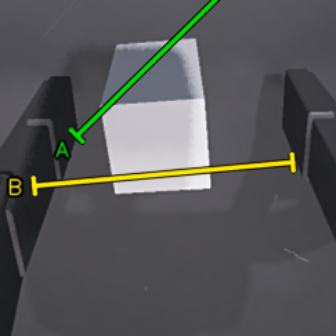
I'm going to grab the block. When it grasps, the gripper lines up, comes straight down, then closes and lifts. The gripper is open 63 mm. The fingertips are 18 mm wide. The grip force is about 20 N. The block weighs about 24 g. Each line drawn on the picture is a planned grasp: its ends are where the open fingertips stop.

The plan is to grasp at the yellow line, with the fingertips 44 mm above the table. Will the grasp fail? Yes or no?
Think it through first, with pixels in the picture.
Open fingertips: (34, 185) and (292, 162)
Way in: clear.
Between the pads: nothing. They close 10 mm short of it.
Answer: Yes
